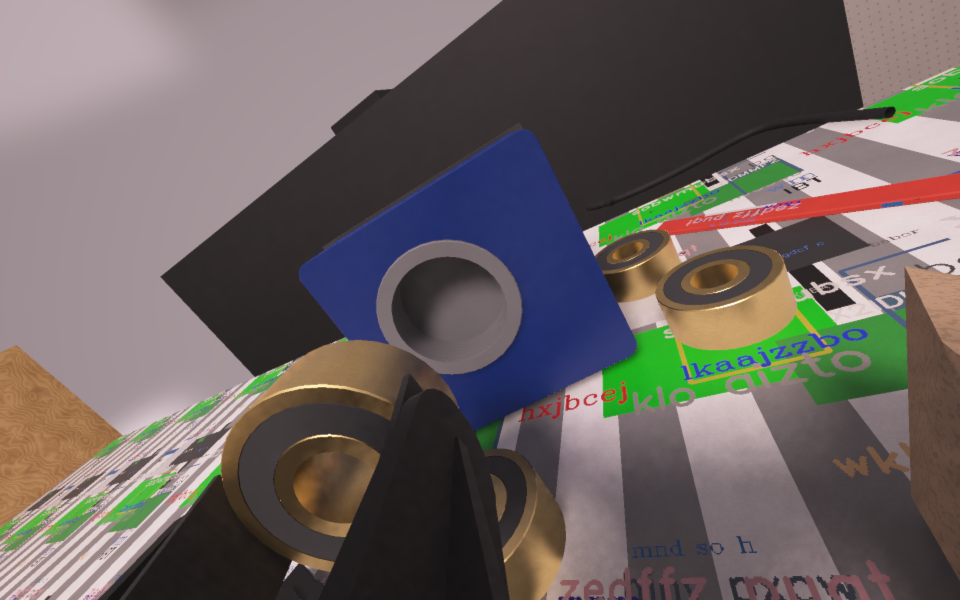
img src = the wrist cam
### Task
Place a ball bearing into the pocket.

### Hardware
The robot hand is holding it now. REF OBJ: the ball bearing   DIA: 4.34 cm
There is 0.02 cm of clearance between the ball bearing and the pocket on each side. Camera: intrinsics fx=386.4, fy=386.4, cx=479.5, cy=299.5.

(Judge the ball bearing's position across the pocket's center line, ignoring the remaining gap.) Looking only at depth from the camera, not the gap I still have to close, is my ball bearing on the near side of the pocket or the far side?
It's on the far side.

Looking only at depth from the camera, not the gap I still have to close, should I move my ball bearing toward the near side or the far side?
Toward the near side.

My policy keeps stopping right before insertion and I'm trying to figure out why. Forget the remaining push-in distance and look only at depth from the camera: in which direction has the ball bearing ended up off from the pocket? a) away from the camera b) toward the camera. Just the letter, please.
a

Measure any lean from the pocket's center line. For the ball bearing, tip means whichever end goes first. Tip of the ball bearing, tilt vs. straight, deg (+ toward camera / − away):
-3°

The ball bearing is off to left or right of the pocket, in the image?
Left

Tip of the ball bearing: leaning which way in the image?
Right
